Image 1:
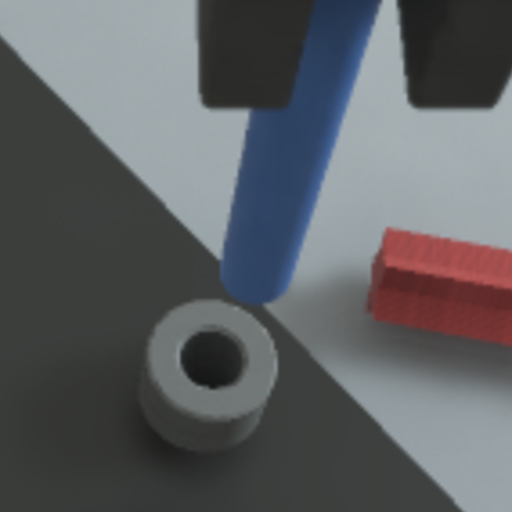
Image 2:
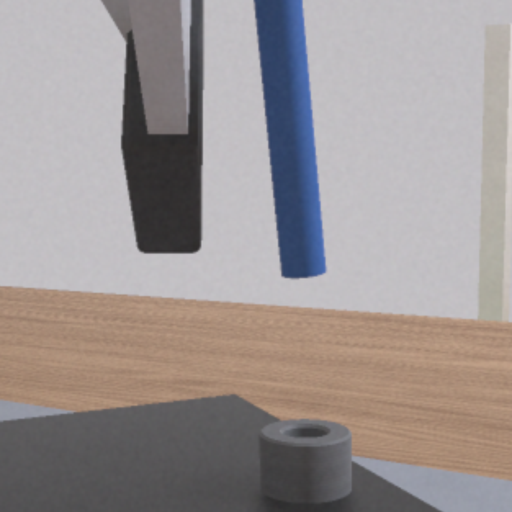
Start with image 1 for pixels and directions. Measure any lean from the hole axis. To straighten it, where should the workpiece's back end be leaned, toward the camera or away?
It should be leaned away from the camera.
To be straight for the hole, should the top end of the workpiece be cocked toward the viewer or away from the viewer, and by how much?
Away from the viewer, 7°
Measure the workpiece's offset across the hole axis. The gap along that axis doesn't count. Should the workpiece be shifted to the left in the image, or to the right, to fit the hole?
It should be shifted to the left.
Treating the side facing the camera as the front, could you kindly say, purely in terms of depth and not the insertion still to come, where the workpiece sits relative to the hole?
In front of it
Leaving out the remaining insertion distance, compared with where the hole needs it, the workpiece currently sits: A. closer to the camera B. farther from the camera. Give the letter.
A
